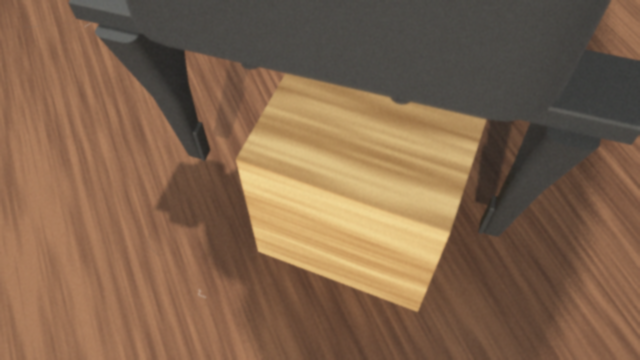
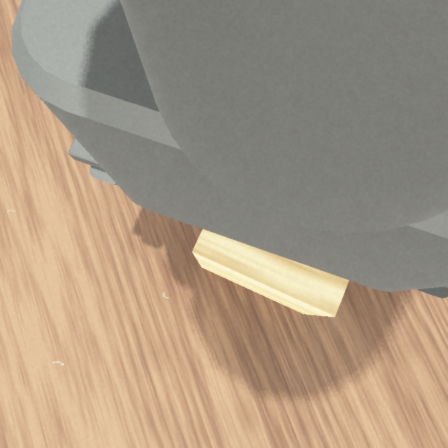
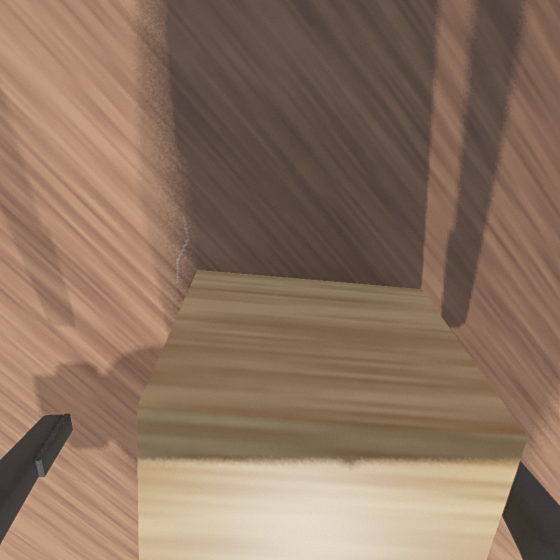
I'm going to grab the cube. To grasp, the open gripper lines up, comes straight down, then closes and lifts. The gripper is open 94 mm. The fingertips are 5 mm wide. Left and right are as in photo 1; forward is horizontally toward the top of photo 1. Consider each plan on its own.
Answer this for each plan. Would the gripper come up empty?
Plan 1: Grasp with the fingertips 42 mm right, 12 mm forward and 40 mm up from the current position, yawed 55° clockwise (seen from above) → Yes.
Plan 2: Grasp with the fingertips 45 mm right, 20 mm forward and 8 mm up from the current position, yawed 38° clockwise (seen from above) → Yes.
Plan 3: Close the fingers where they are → No.
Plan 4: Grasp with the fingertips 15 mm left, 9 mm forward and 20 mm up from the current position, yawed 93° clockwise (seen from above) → No.
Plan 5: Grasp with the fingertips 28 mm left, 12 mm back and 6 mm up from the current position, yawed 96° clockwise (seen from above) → Yes.
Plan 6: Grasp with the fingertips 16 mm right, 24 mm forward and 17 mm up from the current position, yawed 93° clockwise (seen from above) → Yes.
